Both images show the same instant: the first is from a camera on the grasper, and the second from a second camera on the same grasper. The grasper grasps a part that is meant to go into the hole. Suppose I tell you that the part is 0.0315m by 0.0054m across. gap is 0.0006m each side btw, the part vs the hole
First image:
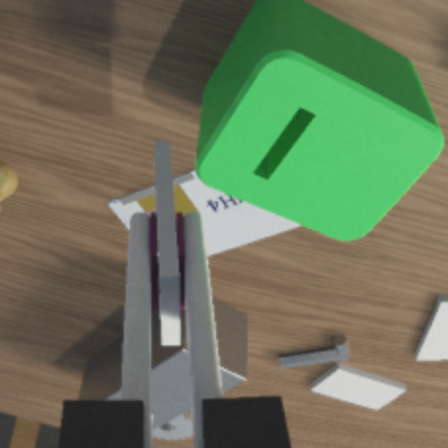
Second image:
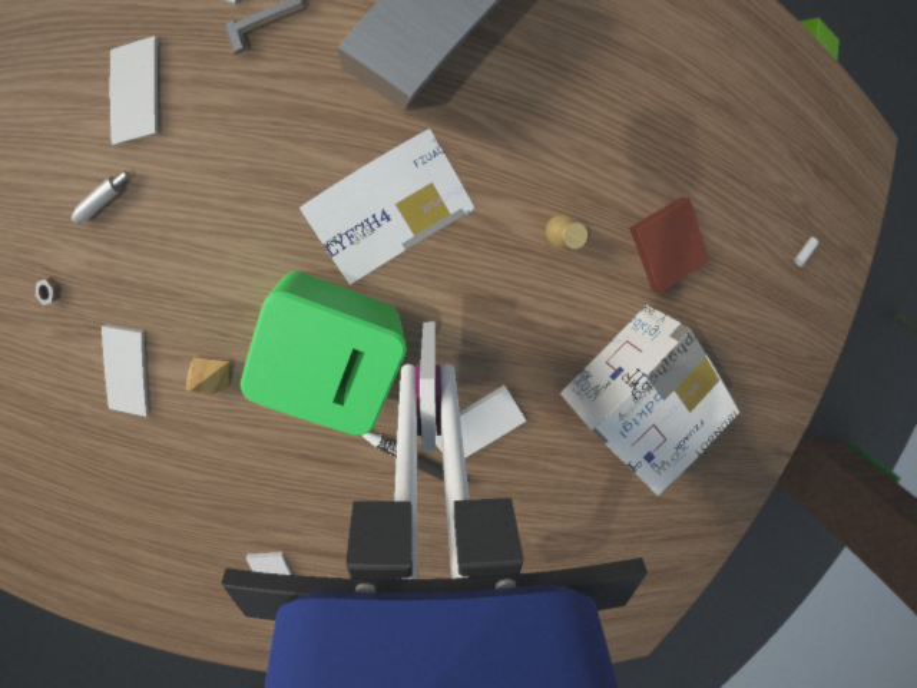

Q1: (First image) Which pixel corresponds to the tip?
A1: (162, 177)

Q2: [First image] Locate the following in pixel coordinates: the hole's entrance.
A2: (283, 145)

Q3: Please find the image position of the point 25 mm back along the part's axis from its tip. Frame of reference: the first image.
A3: (165, 225)

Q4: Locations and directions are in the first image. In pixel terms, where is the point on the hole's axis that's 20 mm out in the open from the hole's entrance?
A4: (285, 183)

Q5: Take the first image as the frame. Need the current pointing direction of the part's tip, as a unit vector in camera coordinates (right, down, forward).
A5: [-0.09, -0.64, 0.77]

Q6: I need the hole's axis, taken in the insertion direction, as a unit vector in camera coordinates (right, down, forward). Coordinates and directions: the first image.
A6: [0.06, -0.65, 0.76]

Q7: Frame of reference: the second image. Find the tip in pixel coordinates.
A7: (429, 352)

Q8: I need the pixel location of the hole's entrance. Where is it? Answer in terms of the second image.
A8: (348, 378)

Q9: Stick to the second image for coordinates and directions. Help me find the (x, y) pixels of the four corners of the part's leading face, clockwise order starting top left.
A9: (423, 322), (434, 321), (435, 380), (424, 380)

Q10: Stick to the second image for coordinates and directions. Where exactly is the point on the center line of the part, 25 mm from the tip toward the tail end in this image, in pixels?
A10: (428, 374)

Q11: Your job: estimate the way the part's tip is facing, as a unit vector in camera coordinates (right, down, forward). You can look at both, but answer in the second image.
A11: [-0.05, -0.38, 0.92]

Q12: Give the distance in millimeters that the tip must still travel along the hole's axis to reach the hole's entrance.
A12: 4.9 mm

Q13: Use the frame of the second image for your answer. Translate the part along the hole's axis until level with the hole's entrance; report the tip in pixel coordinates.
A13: (428, 348)

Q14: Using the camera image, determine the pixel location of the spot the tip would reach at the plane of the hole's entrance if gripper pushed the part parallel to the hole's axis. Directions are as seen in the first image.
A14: (164, 168)

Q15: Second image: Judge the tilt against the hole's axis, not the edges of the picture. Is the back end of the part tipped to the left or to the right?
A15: left

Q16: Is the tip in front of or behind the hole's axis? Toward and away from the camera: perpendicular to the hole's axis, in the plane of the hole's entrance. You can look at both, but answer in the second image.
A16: In front

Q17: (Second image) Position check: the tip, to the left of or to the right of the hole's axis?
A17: Right

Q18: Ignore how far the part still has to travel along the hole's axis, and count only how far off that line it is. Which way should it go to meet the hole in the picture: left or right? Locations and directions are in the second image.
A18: Left

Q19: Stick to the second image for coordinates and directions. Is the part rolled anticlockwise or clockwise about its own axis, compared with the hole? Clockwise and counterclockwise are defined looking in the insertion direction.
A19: Anticlockwise

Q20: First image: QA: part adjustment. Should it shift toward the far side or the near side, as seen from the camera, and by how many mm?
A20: Near side, 13.5 mm

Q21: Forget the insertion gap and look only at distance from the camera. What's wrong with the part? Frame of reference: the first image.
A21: Too far from the camera.
